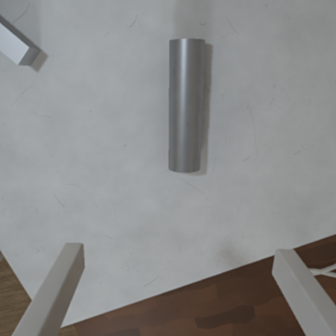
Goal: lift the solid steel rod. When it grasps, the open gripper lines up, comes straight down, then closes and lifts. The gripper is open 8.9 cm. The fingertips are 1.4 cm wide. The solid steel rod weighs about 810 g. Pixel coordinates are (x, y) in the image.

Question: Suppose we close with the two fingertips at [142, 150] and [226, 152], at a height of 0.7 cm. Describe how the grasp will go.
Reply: It swings in the fingers, since they grip too far from its center of mass.
